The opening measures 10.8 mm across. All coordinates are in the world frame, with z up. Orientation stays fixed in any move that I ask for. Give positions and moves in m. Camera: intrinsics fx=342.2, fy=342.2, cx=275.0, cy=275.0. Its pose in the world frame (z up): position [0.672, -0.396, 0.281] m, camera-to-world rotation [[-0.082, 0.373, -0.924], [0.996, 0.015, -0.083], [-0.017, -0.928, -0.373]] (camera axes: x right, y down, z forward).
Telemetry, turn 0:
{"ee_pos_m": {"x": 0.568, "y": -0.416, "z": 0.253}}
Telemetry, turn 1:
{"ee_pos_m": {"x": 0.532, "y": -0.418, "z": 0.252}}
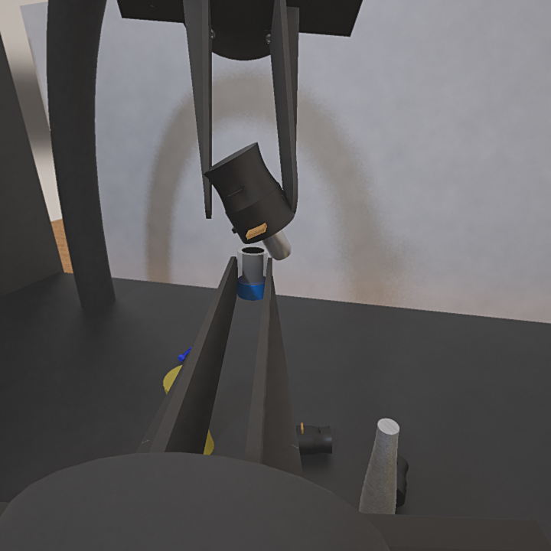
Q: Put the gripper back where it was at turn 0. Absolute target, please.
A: {"x": 0.568, "y": -0.416, "z": 0.253}
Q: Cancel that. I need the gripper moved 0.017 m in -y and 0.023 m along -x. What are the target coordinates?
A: {"x": 0.509, "y": -0.435, "z": 0.252}
